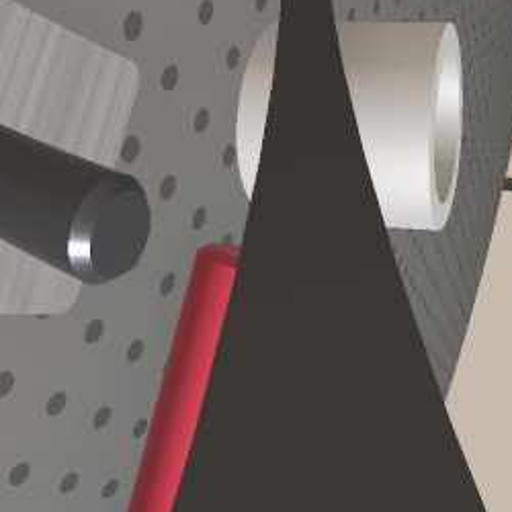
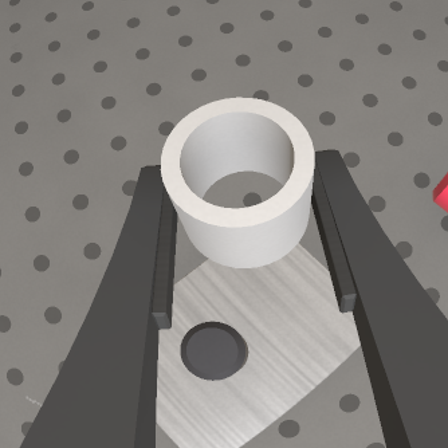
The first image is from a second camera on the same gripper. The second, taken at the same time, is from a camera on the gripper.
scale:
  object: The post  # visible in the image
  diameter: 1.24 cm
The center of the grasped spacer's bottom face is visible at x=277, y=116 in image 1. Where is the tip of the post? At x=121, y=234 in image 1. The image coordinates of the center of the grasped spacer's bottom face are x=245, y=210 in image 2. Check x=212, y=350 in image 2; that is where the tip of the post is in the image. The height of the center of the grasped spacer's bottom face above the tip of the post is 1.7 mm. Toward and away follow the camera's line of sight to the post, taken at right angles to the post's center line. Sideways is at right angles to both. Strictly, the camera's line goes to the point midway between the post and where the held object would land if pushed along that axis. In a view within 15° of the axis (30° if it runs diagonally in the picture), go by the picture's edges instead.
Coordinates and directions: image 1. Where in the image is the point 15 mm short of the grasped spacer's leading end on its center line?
x=391, y=124
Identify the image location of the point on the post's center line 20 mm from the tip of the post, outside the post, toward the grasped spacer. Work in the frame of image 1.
x=308, y=298
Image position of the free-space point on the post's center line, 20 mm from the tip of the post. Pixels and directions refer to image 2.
x=199, y=349
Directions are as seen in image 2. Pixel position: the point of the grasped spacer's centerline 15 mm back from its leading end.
x=240, y=176
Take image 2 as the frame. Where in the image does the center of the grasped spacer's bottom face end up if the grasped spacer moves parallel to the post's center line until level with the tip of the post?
x=246, y=213
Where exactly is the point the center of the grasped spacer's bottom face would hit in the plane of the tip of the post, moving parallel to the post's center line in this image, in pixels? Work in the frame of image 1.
x=266, y=114
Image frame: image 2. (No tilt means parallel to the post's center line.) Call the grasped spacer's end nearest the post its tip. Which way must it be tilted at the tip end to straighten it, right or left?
left
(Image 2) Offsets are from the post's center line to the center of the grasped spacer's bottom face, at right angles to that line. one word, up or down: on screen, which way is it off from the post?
up
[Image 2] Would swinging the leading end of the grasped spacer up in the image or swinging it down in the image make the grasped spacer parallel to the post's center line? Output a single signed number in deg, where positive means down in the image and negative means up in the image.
-6.6
